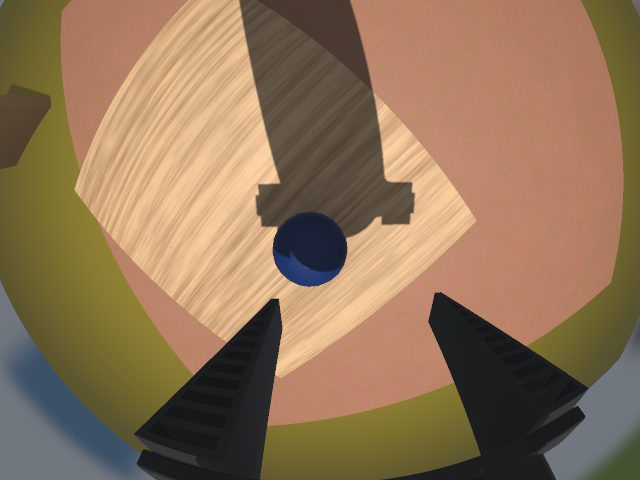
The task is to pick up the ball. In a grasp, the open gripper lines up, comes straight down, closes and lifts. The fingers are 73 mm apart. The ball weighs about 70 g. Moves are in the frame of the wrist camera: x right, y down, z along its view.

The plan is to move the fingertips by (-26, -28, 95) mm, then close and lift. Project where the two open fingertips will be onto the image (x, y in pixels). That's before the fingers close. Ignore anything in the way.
(267, 247) and (354, 245)

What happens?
It's held firmly, and lifts cleanly.

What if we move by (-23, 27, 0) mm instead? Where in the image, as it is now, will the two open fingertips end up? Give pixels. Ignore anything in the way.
(238, 361) and (383, 361)

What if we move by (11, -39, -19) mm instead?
(300, 229) and (475, 227)

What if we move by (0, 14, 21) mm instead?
(287, 327) and (414, 321)

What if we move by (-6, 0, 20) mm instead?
(275, 303) and (407, 299)
